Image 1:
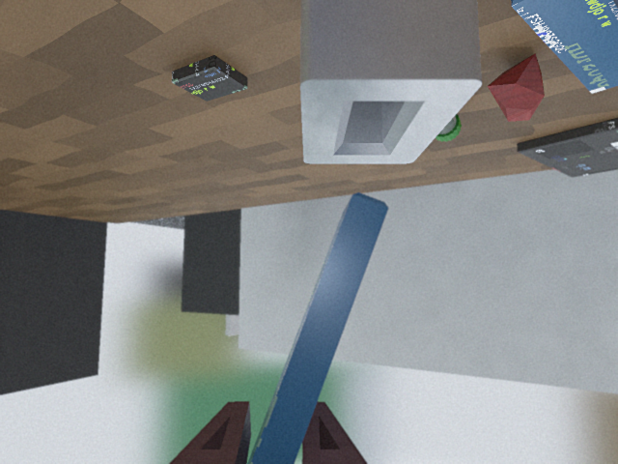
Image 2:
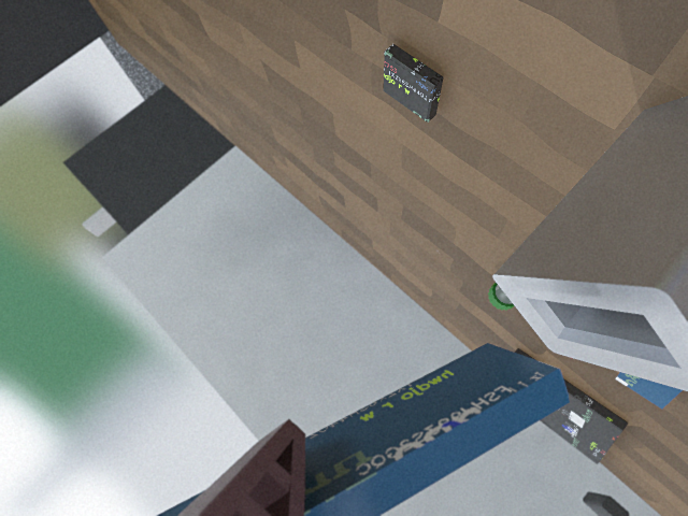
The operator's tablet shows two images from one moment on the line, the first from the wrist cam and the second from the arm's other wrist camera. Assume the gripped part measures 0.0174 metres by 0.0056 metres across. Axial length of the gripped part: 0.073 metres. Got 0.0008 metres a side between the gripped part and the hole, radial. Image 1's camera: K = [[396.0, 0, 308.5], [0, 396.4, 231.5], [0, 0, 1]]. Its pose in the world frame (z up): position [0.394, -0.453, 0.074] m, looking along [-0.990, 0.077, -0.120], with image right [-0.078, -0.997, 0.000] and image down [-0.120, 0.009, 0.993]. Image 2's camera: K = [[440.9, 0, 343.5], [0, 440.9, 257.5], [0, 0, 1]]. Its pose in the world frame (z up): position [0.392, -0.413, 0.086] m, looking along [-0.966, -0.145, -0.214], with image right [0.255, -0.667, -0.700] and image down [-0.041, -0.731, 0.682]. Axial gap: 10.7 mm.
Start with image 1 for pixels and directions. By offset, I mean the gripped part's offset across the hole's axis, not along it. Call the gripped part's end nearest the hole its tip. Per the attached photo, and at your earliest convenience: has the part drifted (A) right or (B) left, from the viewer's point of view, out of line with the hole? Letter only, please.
B
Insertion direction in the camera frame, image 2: [0.70, -0.68, 0.21]
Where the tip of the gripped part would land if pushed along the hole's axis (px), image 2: (566, 321)

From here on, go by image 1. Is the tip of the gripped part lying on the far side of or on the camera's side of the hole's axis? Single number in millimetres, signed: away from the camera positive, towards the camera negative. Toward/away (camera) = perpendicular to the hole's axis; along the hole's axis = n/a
5.1

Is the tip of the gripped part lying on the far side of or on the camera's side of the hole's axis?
Far side
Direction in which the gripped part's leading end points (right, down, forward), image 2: [0.89, -0.37, 0.25]
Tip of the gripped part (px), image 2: (527, 367)
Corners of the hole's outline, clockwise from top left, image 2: (537, 305), (637, 321), (663, 357), (559, 333)
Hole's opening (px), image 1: (370, 132)
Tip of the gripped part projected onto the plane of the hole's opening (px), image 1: (363, 144)
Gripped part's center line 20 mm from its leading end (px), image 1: (321, 319)
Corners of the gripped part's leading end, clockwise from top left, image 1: (358, 192), (384, 201), (368, 216), (348, 208)
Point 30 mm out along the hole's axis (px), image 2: (473, 476)
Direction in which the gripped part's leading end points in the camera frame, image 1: [0.36, -0.93, 0.09]

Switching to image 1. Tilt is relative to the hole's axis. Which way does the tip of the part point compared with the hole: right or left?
Right

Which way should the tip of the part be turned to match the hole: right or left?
Left
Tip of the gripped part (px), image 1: (364, 205)
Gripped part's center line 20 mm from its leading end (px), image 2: (425, 423)
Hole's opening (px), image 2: (593, 328)

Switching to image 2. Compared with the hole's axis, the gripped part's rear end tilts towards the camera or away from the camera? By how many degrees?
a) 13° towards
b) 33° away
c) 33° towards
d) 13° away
a

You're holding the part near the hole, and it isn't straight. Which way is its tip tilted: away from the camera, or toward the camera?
away
